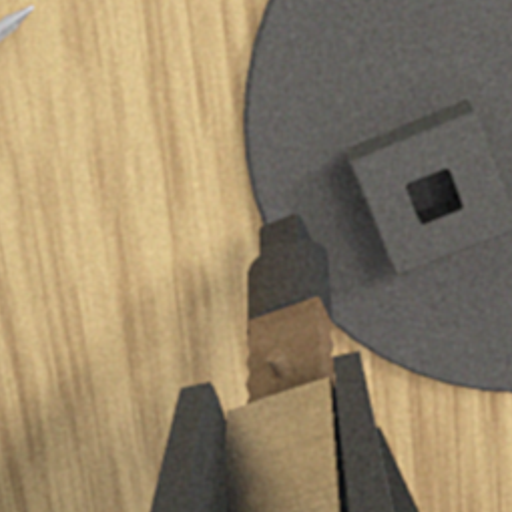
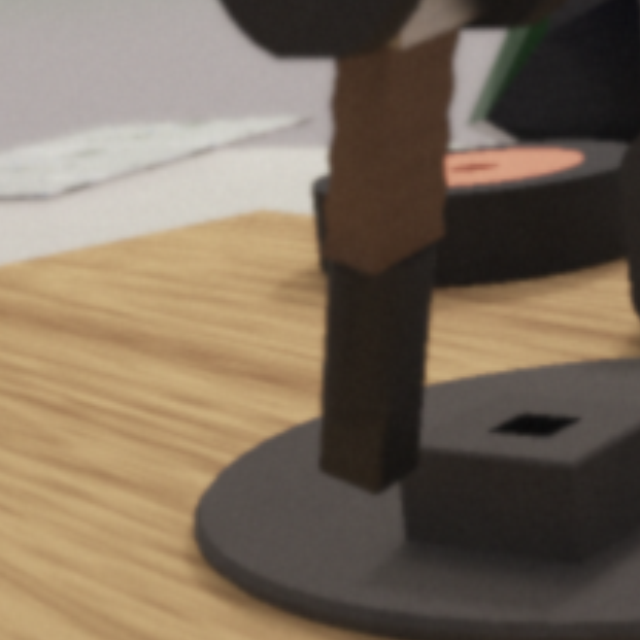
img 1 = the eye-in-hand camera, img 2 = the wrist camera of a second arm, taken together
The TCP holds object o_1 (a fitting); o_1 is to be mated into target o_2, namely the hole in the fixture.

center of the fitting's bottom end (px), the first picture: (286, 236)
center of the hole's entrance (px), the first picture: (434, 196)
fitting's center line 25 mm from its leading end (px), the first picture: (289, 341)
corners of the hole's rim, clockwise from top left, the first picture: (404, 184), (449, 166), (465, 208), (420, 226)
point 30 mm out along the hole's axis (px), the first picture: (463, 258)
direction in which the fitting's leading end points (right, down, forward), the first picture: [0.05, -0.62, 0.78]
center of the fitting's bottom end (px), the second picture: (368, 469)
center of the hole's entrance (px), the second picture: (534, 425)
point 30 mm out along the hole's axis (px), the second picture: (505, 107)
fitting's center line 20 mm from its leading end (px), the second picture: (382, 257)
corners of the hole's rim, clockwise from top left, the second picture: (484, 432), (522, 412), (584, 418), (547, 438)
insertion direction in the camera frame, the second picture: [0.11, 0.98, 0.16]
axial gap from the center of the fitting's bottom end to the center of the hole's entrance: 2.0 mm
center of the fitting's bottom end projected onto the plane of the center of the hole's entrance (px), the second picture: (370, 491)
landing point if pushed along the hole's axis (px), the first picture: (286, 232)

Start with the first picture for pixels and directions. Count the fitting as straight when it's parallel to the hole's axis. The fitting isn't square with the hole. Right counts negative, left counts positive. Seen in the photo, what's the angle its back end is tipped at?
4°

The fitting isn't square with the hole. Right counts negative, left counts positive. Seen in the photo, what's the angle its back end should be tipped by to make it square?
-4°

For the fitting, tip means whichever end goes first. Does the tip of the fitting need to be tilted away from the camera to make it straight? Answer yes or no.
yes

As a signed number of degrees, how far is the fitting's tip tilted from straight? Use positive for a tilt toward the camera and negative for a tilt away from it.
+17°

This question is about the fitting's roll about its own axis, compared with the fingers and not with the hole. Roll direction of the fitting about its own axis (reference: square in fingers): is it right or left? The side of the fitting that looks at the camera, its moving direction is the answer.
left

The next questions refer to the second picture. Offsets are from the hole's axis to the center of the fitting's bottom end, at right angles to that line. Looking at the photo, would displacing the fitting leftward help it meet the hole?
No

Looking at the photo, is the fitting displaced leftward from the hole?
Yes

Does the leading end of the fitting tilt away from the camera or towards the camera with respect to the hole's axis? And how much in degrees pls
14 degrees away

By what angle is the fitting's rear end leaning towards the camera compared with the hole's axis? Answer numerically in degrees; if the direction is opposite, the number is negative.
+14
